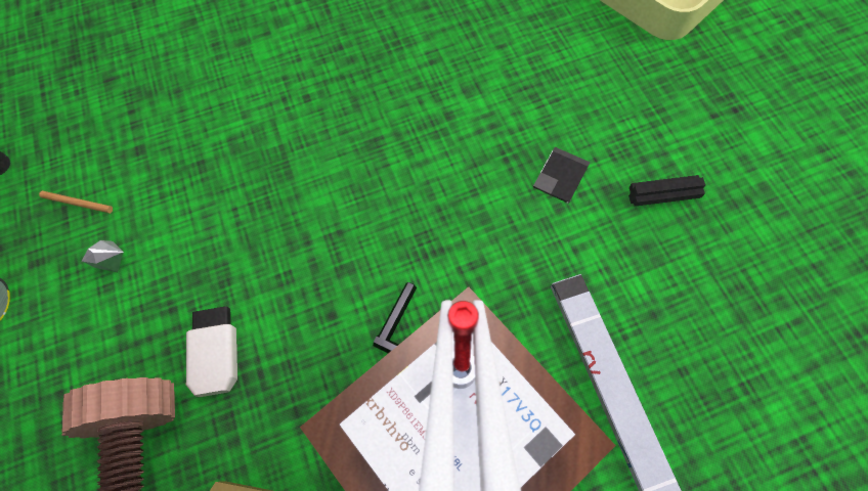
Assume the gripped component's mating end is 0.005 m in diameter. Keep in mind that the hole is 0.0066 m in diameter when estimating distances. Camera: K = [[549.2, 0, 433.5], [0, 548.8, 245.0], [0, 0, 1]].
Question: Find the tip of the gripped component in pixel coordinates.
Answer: (462, 364)
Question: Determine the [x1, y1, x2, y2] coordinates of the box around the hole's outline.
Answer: [450, 356, 470, 377]
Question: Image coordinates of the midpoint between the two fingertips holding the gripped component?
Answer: (462, 313)
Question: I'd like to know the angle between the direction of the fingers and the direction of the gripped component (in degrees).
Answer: 70
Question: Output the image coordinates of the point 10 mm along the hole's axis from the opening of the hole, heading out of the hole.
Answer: (460, 361)
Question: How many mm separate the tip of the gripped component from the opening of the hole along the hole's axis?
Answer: Can't tell exactly when looking along the axis: probably 7 to 26 mm. A side view would settle it.
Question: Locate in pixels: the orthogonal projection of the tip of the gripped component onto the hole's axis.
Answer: (461, 358)
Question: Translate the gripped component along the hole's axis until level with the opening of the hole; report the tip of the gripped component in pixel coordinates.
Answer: (461, 372)
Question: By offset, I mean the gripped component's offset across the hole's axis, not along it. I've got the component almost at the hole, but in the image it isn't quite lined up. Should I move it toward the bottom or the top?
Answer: top
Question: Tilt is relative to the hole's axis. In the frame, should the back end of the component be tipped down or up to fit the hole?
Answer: down
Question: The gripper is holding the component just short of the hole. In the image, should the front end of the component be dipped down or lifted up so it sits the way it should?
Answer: up
